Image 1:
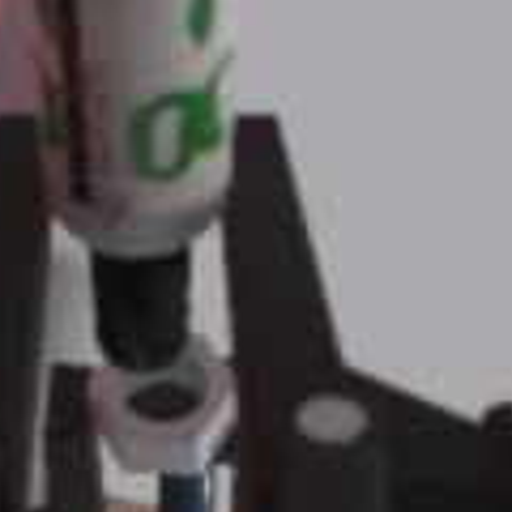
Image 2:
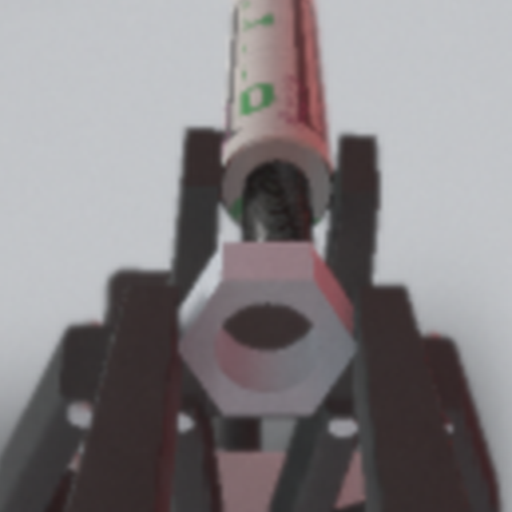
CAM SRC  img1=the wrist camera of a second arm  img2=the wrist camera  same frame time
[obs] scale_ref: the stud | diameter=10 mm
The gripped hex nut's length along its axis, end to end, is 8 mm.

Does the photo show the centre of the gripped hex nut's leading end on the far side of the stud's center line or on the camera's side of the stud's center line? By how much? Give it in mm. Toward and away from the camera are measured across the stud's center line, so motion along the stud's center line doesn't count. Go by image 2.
camera's side, 10.8 mm
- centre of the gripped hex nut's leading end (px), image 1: (163, 384)
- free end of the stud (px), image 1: (142, 336)
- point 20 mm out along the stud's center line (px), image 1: (146, 429)
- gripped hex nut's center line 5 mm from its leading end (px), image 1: (163, 404)
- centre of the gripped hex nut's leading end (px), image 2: (267, 308)
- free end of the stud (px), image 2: (277, 274)
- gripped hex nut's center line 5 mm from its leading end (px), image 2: (267, 331)
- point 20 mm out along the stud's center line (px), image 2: (279, 355)
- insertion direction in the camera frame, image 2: [-0.01, -0.34, 0.94]
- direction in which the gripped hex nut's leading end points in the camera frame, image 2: [-0.01, -0.34, 0.94]
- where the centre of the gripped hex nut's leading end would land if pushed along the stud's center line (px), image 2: (267, 196)
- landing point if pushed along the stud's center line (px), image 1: (160, 252)

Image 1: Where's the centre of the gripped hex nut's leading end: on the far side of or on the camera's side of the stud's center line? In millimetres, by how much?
far side, 10.7 mm

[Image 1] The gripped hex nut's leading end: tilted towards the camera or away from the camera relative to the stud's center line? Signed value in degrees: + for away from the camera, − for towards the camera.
0
